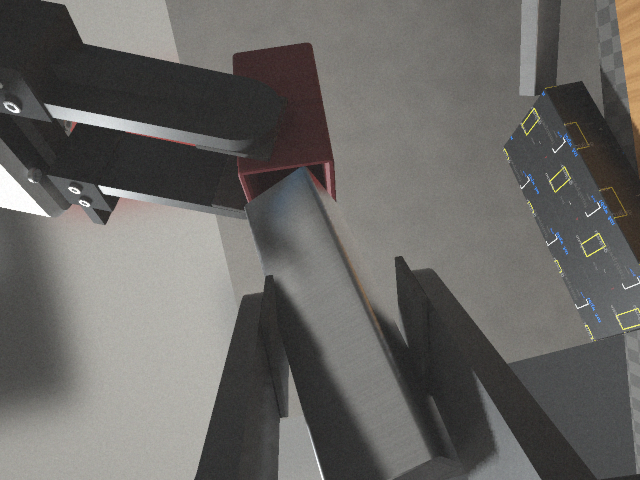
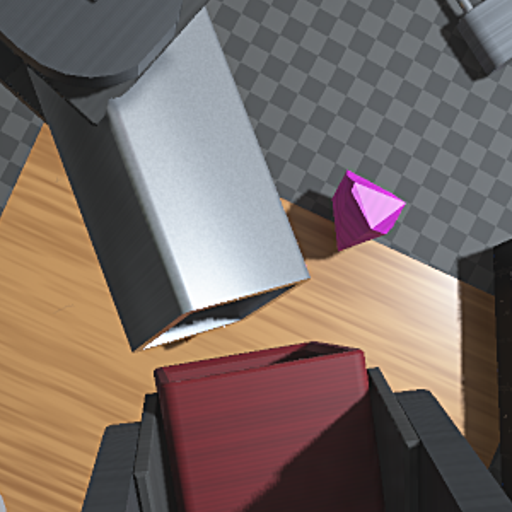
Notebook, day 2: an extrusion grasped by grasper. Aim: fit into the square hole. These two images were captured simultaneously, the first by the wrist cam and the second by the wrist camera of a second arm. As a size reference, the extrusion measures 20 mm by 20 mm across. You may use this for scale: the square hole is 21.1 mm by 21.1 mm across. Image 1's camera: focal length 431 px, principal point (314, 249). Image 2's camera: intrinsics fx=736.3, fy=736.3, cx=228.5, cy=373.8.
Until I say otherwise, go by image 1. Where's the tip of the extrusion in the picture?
(292, 206)

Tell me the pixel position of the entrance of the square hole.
(291, 194)

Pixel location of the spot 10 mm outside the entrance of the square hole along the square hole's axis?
(294, 223)

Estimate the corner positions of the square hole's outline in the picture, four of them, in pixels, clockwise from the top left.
(247, 176), (325, 165), (329, 209), (261, 219)

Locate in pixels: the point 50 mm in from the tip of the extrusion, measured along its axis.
(357, 370)

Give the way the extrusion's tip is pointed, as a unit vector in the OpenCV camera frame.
[-0.29, -0.73, 0.62]

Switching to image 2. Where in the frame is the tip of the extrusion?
(218, 316)

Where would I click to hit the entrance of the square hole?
(248, 359)

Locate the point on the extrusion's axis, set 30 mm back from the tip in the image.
(142, 116)

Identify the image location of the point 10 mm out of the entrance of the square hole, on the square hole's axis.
(236, 287)

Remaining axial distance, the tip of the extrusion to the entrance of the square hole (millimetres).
6 mm

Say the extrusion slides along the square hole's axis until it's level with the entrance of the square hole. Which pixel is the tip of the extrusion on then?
(226, 363)

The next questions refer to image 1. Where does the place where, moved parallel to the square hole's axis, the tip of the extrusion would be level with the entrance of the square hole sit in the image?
(290, 187)

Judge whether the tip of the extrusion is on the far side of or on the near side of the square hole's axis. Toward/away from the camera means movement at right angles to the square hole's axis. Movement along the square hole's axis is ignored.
Near side

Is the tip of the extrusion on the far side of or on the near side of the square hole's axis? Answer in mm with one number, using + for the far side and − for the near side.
-3

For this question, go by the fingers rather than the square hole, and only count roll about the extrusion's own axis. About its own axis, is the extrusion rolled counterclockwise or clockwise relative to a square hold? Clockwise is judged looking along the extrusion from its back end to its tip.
Counterclockwise

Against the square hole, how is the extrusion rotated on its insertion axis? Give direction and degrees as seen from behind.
Anticlockwise 23°

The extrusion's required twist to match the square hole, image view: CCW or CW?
CW

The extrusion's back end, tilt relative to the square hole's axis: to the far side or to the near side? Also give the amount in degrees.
Near side, 11°

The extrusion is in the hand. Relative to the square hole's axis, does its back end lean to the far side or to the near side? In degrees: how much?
Near side, 11°
